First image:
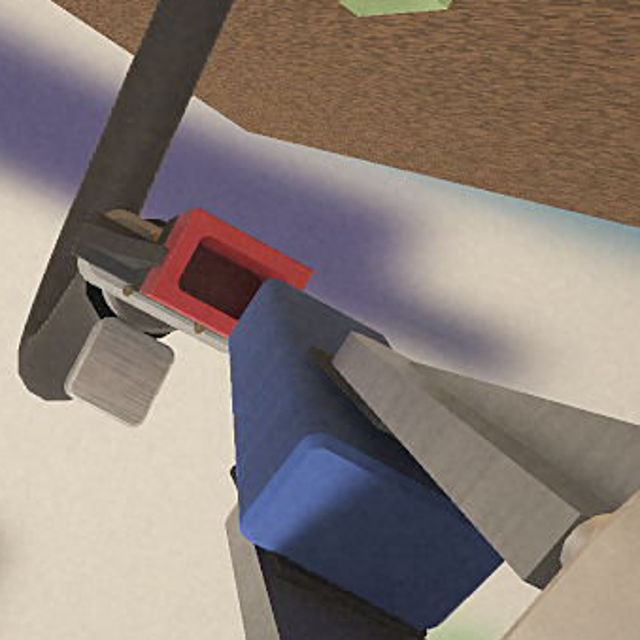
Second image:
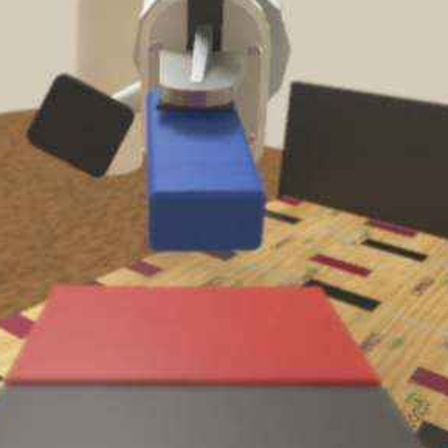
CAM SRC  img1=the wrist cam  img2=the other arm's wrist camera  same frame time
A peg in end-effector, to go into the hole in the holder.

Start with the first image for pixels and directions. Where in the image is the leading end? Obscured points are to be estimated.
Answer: [305, 339]

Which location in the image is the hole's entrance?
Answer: [232, 282]

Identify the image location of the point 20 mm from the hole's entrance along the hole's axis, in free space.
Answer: [251, 284]

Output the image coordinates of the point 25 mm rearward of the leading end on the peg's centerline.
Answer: [323, 392]

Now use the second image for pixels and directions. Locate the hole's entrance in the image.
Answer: [187, 375]

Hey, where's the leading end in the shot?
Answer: [207, 224]

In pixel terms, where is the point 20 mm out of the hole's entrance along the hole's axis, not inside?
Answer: [185, 323]

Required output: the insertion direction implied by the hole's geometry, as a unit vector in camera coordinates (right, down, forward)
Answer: [0.01, 0.15, -0.99]

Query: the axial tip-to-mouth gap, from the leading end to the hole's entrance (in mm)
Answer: 58

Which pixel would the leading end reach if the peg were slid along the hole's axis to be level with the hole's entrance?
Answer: [225, 319]

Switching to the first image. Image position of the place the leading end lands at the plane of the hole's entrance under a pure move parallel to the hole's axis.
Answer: [234, 319]

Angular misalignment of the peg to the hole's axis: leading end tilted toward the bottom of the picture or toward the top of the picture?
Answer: Up

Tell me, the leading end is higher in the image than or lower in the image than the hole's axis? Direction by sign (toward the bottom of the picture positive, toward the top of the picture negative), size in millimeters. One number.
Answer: 10

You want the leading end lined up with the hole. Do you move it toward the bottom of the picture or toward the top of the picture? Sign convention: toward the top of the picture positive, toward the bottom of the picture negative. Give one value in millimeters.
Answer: 10

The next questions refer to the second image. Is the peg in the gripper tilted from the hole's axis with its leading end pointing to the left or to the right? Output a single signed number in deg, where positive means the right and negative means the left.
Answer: 1

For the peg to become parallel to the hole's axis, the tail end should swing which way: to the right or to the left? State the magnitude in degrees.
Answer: 1° right

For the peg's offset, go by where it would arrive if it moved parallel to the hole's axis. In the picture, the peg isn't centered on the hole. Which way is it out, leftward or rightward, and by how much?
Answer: Rightward, 7 mm

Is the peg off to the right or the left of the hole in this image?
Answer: The right
